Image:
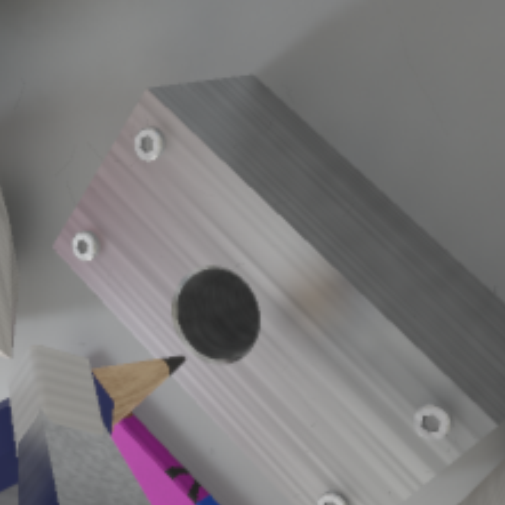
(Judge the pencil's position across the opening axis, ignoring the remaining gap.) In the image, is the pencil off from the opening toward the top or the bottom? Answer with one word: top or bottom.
bottom

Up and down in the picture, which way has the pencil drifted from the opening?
Down

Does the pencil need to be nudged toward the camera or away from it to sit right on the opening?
Away from it

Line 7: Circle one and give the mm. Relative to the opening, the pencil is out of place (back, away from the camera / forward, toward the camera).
Forward, toward the camera, 1.8 mm

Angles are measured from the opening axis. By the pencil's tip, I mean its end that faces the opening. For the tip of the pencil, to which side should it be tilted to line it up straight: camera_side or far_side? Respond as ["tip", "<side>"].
["tip", "far_side"]

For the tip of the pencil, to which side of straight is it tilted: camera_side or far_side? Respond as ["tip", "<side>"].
["tip", "camera_side"]
